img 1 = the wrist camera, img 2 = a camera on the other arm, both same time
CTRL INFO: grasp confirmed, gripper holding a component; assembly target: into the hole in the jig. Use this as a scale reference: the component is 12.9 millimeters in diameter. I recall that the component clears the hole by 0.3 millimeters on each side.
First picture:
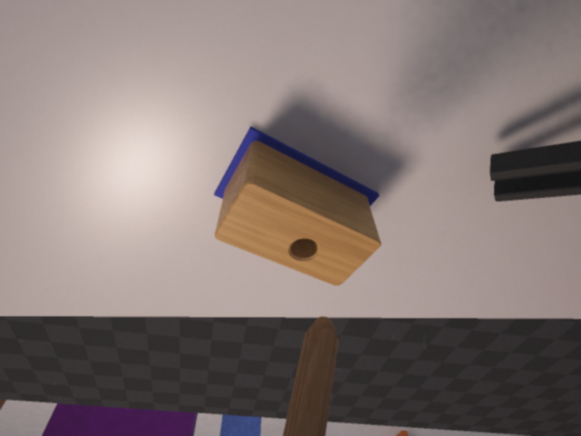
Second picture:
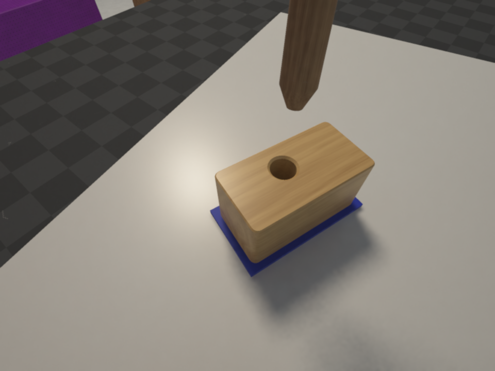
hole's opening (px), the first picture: (304, 250)
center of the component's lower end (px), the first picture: (324, 320)
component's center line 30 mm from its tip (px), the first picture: (310, 400)
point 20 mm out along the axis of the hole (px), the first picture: (306, 282)
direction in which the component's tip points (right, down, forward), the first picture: [0.23, -0.67, 0.71]
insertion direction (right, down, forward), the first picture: [-0.01, -0.63, 0.77]
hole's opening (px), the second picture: (283, 167)
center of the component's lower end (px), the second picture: (294, 107)
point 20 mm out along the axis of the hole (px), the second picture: (288, 137)
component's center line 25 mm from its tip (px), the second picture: (309, 25)
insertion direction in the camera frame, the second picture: [0.00, 0.58, 0.82]
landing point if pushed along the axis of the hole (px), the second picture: (281, 178)
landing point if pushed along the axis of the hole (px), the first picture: (317, 247)
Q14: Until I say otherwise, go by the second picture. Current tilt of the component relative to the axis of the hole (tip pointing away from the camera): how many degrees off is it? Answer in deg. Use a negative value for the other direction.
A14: -14.5
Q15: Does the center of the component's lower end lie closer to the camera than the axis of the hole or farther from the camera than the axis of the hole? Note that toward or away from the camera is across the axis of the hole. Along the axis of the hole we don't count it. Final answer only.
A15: closer
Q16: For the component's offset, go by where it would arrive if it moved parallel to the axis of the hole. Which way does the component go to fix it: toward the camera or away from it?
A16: Away from the camera, 7 mm.
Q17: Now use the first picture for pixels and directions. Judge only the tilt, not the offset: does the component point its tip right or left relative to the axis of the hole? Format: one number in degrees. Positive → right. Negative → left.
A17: +14.3
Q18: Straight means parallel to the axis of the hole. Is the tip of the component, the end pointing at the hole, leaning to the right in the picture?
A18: Yes
